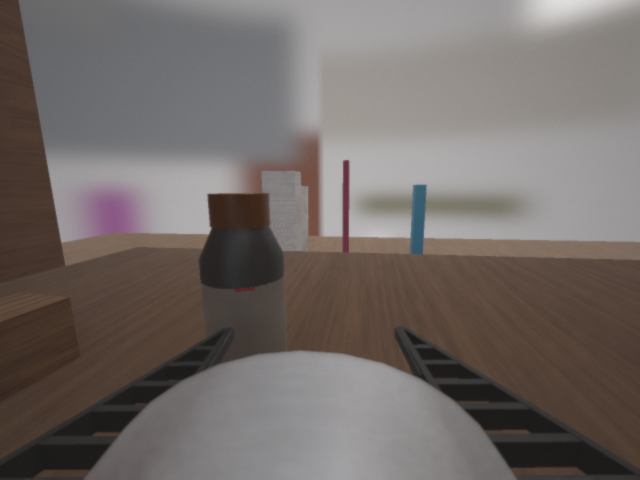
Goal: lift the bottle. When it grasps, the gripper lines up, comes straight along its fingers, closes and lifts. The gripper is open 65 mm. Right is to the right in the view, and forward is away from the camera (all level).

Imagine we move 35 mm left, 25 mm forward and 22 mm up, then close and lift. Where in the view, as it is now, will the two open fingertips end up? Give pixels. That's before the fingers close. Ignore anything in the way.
(174, 264) and (309, 263)

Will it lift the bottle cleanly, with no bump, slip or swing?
Yes.
